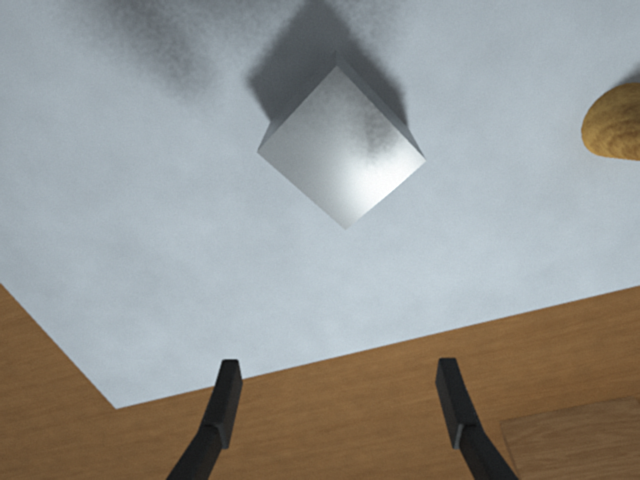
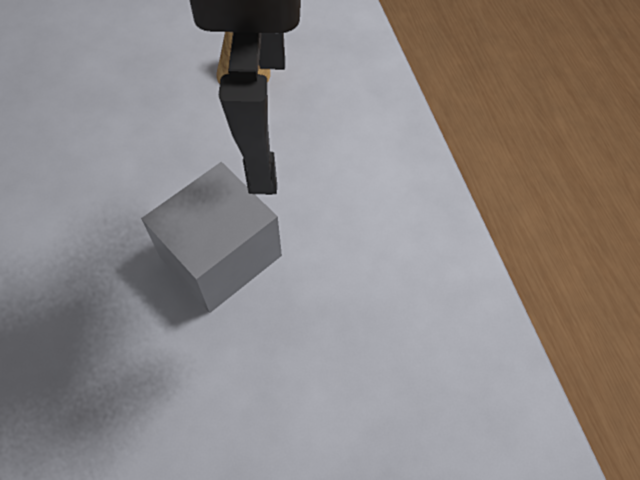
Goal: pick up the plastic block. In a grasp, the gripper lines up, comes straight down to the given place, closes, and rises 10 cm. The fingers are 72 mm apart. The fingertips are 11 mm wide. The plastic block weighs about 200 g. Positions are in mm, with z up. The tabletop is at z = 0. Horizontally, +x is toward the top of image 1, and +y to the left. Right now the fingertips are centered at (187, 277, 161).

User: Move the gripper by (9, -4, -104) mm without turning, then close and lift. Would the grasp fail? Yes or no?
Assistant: Yes
